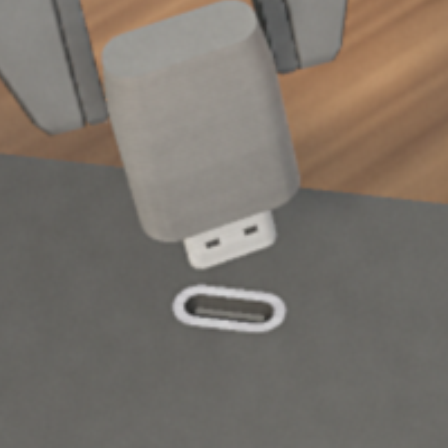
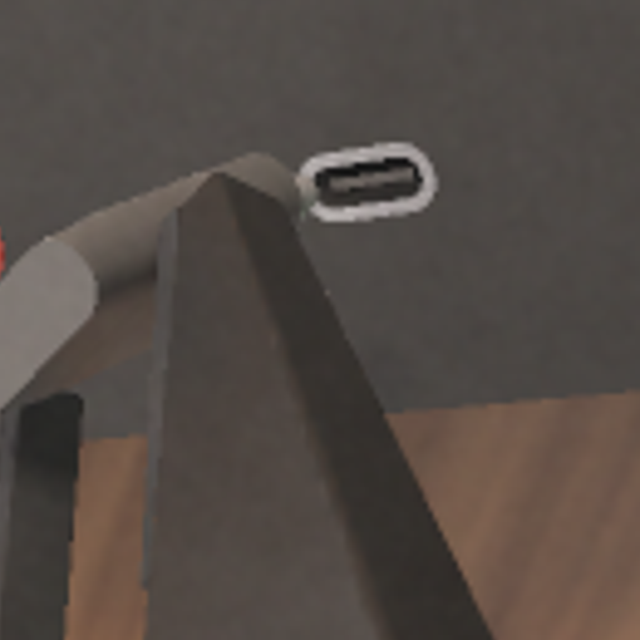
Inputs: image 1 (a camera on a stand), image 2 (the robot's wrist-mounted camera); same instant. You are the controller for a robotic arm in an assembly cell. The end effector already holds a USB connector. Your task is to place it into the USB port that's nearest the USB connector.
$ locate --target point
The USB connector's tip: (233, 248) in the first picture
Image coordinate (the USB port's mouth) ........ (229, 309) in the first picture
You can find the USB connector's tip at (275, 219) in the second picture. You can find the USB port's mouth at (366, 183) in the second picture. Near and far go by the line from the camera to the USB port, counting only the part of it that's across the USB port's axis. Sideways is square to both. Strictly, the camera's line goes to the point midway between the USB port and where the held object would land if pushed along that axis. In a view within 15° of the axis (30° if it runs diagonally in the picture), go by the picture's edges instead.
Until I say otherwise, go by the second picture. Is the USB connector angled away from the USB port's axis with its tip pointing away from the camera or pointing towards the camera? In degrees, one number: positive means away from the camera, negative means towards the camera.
5
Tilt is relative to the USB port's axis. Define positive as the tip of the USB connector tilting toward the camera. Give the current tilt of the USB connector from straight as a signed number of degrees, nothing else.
-5
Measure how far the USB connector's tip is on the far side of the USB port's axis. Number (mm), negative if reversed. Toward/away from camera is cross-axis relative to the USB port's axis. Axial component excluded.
1.0
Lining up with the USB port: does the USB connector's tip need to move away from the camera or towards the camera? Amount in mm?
towards, 1.0 mm
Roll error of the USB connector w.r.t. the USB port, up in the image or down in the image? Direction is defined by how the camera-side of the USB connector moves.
up
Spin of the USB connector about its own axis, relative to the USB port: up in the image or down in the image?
up
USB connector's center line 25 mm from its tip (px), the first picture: (188, 75)
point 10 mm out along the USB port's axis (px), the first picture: (220, 236)
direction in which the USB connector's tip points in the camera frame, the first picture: [0.05, 0.64, 0.77]
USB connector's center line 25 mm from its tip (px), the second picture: (62, 310)
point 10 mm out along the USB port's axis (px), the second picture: (295, 231)
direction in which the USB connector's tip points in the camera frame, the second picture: [0.53, -0.17, 0.83]
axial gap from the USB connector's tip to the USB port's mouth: 9.7 mm
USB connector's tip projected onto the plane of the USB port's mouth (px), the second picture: (345, 173)
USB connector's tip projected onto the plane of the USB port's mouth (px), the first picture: (241, 318)
